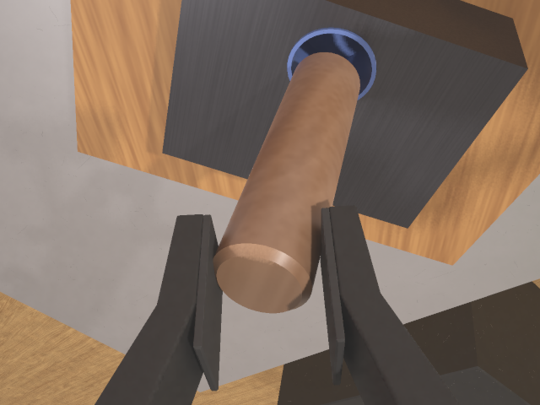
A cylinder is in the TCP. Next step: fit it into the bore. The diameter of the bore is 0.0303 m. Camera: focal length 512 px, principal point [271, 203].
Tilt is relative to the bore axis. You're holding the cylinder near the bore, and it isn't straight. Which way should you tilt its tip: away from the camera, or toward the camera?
toward
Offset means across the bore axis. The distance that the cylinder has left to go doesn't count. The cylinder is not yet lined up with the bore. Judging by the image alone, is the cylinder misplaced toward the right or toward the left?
Toward the left
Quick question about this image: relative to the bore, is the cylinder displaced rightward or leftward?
It's displaced leftward.
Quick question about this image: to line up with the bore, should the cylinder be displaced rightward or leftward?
It should be displaced rightward.
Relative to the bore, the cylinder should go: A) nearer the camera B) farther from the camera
A
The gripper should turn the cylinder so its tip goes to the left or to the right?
So the tip goes to the left.
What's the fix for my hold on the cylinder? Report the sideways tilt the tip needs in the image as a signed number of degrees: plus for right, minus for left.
-5°
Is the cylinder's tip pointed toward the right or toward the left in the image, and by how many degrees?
Toward the right, 5°
